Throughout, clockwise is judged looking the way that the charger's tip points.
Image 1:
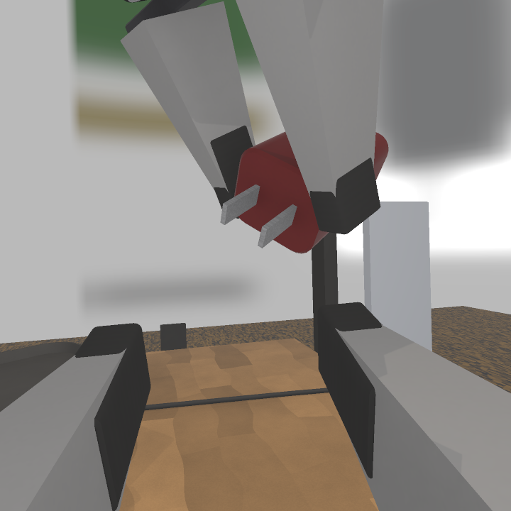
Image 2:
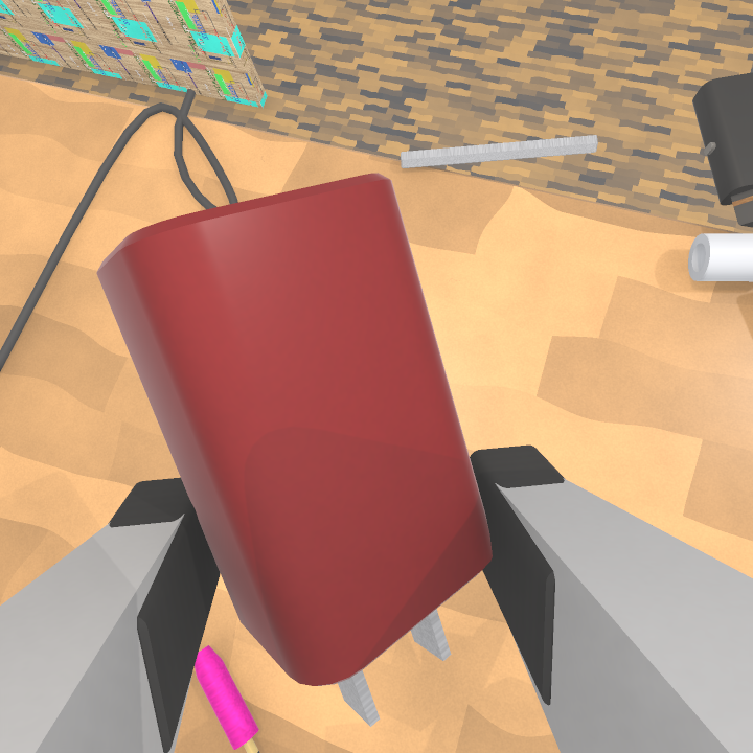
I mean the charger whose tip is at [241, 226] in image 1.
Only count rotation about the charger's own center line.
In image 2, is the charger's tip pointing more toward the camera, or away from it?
away

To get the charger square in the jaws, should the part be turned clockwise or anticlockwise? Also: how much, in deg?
30.7° clockwise
